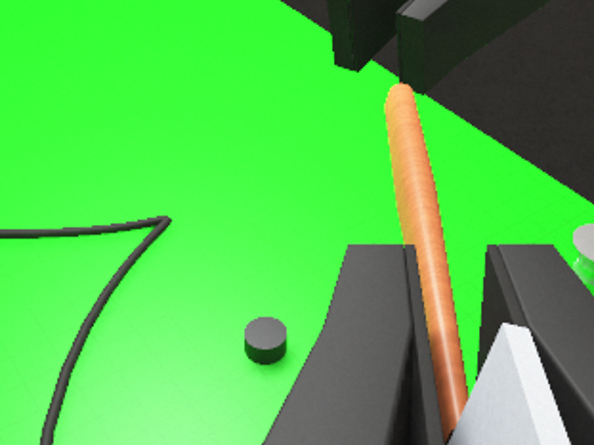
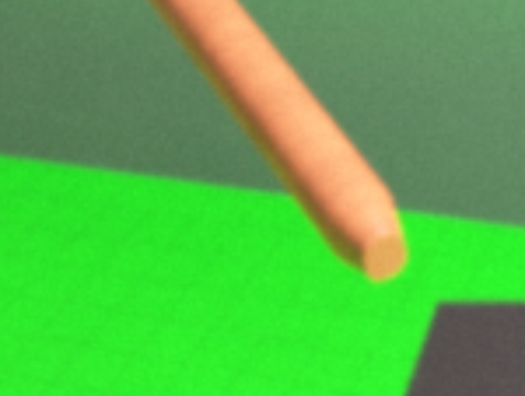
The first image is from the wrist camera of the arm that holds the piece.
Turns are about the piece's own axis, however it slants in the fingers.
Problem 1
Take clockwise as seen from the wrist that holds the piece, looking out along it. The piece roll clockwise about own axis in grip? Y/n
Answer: yes

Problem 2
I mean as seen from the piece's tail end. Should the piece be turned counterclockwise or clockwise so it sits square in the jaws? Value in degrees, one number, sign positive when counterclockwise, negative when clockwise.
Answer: 16

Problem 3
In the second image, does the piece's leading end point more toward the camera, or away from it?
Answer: toward

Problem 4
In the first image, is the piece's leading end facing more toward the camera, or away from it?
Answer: away
